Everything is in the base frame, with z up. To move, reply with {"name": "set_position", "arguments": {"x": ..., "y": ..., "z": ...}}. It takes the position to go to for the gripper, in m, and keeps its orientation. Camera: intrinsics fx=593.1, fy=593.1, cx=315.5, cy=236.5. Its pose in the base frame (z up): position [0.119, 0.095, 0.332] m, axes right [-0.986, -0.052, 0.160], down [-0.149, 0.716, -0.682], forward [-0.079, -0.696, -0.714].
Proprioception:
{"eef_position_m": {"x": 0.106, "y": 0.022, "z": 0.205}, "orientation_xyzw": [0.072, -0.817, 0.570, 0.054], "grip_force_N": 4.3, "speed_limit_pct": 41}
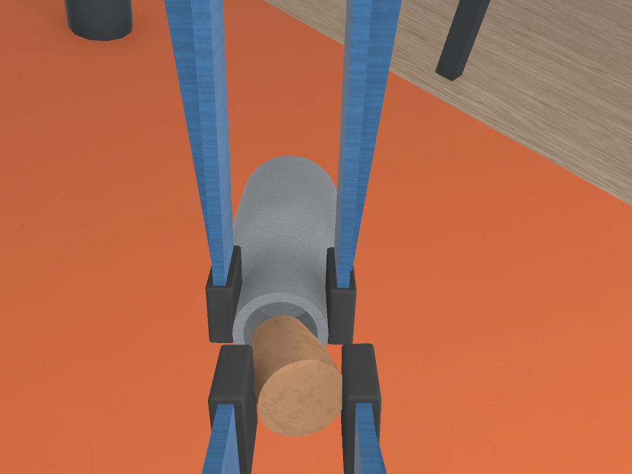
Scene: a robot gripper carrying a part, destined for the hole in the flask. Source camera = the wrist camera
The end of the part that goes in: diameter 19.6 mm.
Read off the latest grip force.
4.3 N
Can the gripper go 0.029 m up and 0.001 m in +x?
{"name": "set_position", "arguments": {"x": 0.107, "y": 0.022, "z": 0.234}}
